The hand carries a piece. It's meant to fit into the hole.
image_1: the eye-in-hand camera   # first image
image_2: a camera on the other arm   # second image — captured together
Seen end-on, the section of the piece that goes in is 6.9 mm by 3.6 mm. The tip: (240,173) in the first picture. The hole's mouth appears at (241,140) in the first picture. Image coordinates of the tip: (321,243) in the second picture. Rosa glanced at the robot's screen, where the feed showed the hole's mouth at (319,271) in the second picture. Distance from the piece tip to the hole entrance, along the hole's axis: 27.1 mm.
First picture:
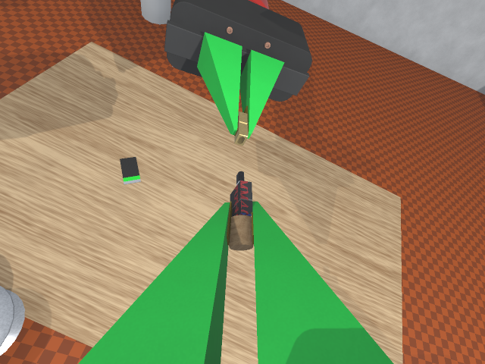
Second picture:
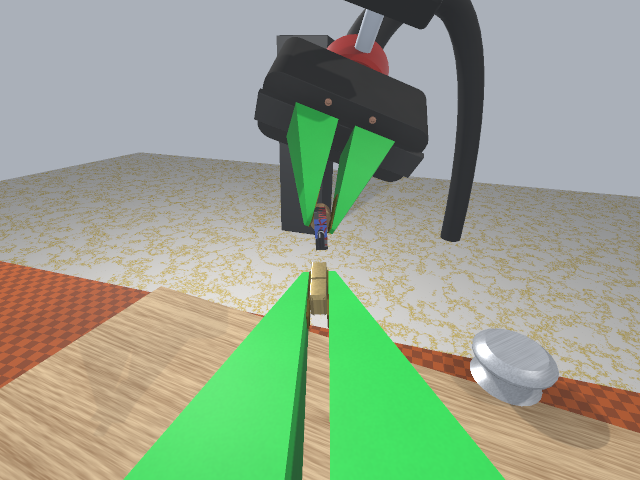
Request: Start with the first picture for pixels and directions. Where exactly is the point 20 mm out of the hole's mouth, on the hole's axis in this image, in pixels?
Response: (241,163)
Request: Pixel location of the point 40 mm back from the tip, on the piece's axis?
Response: (241,237)
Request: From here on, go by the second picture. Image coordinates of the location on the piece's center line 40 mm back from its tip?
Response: (320,215)
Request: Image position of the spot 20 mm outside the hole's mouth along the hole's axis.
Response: (320,248)
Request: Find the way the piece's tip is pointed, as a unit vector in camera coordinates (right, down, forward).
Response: [0.01, 0.44, -0.90]
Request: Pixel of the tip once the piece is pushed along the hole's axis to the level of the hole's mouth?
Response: (320,273)
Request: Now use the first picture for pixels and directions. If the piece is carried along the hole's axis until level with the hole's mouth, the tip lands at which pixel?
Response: (239,141)
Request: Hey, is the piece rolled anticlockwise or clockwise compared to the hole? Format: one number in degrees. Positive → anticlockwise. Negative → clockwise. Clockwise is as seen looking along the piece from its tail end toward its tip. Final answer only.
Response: +0.2
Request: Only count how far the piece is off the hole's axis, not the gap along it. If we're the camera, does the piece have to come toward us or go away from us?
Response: toward us
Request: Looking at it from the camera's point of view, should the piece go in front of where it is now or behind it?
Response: front
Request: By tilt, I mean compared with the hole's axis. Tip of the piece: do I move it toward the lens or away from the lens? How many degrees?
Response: Away from the lens, 3.5°
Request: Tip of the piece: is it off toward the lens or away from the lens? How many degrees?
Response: Toward the lens, 3.5°
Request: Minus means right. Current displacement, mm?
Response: 0.8 mm
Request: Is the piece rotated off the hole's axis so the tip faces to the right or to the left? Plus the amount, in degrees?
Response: Left, 0.2 deg
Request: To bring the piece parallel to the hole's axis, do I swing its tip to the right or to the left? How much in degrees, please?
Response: Right, 0.2 deg
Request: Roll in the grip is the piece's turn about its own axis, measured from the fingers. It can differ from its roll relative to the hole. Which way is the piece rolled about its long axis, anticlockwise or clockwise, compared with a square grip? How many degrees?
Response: Clockwise, 23.5 deg
